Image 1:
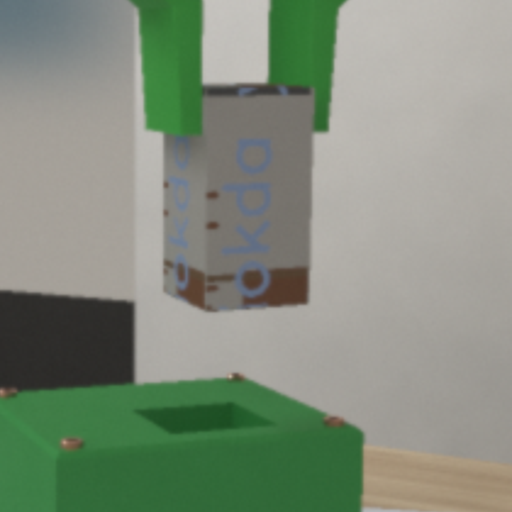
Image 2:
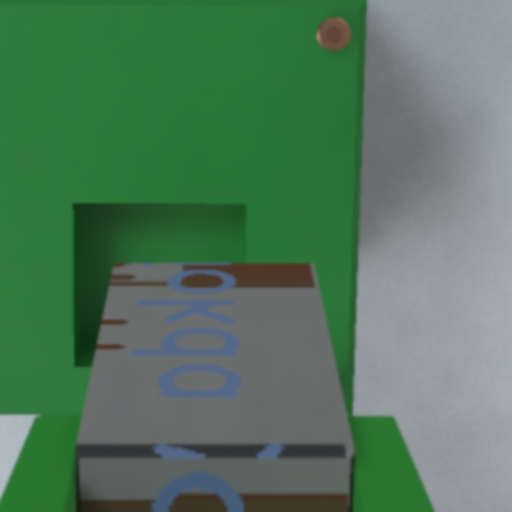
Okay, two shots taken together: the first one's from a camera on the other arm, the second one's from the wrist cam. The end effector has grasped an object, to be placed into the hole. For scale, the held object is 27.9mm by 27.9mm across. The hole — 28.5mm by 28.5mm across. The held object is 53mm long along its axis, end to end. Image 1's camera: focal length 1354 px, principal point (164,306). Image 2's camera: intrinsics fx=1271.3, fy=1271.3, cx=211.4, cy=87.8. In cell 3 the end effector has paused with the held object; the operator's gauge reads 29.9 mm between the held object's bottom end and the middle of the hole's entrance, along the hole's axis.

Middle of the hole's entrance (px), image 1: (203,417)
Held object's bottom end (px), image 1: (234,298)
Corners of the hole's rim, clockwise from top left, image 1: (131,410), (232,402), (278,425), (171,434)
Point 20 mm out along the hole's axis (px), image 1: (204,339)
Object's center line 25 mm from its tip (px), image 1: (235,199)
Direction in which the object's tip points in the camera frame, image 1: [0.00, 0.98, 0.19]
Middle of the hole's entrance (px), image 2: (159,286)
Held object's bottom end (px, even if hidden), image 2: (213,354)
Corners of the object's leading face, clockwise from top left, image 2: (117,264), (310,264), (306,440), (120,440)
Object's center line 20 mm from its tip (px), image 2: (214,421)
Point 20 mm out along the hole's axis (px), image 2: (157,330)
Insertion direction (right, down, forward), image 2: [-0.02, -0.18, 0.98]
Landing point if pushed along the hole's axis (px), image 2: (209,284)
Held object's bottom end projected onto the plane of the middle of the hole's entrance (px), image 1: (233,414)
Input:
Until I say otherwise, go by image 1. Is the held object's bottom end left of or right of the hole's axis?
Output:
Right
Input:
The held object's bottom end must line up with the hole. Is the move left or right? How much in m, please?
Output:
0.0075 m left
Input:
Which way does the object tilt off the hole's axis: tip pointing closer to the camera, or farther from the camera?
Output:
Farther
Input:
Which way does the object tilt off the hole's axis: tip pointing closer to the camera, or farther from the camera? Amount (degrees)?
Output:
3° farther
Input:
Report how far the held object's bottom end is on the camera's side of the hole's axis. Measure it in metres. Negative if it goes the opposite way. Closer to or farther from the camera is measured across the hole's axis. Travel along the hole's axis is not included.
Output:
-0.0035
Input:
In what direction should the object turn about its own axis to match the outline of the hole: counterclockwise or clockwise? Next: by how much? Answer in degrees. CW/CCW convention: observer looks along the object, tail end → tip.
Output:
1° clockwise
